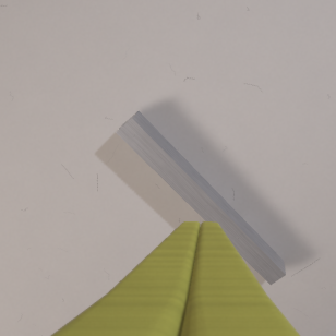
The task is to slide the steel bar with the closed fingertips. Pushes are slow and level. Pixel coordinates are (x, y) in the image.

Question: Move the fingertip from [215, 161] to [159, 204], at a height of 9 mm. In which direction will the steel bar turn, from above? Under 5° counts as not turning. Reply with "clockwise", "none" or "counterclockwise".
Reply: counterclockwise
